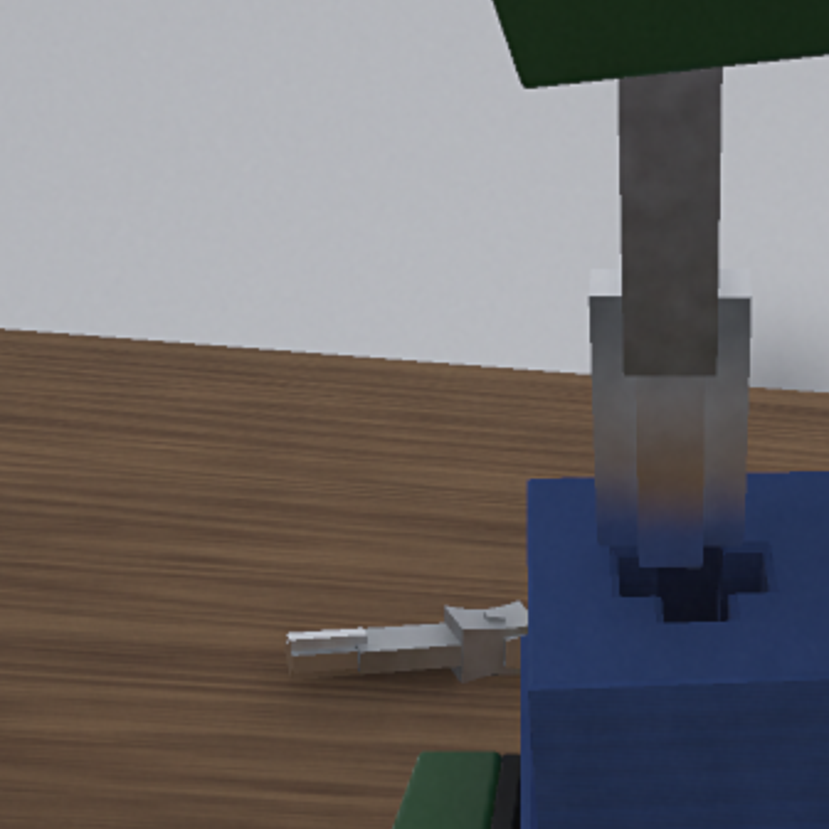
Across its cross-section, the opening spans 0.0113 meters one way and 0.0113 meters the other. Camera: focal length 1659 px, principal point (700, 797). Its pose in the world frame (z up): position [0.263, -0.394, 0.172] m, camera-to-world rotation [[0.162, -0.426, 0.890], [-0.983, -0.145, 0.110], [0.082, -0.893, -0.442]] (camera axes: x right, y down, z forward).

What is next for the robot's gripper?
Swing the grasped fitting's tail end 6 degrees closer to the camera, pivoting on its leading end. Turn it 4 degrees counterclockwise, as seen from its tail end. Shift the grasped fitting 1.7 mm right and 1.0 mm closer to the camera. Then push it straight in.
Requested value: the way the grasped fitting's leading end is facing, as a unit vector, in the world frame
[0.24, -0.03, -0.97]
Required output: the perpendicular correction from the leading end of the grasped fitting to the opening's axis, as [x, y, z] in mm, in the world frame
[-0.6, -1.9, -0.2]
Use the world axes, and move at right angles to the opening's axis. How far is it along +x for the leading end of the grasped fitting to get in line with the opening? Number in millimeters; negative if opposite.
-0.6
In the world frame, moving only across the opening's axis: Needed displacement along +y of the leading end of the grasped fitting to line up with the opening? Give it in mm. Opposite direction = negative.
-1.9
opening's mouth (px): (692, 568)
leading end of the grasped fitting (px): (670, 531)
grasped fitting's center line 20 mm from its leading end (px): (670, 274)
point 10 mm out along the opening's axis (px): (695, 459)
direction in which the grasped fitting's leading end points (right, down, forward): [-0.01, 0.77, 0.64]
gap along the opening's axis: 2.8 mm
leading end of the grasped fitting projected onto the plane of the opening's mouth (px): (670, 560)
